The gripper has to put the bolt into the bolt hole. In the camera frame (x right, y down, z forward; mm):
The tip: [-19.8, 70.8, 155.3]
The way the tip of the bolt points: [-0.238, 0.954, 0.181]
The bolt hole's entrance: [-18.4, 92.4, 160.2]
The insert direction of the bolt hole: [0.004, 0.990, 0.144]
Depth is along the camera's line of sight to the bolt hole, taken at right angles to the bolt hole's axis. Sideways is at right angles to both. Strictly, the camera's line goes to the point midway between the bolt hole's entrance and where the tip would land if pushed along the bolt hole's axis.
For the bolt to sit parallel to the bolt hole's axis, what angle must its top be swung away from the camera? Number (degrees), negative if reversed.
4
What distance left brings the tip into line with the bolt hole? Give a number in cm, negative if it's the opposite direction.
-0.2
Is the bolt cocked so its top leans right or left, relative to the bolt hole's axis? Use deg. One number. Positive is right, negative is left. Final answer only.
14
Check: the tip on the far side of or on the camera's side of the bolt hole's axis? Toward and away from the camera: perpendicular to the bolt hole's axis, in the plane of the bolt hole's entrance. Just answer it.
Camera's side
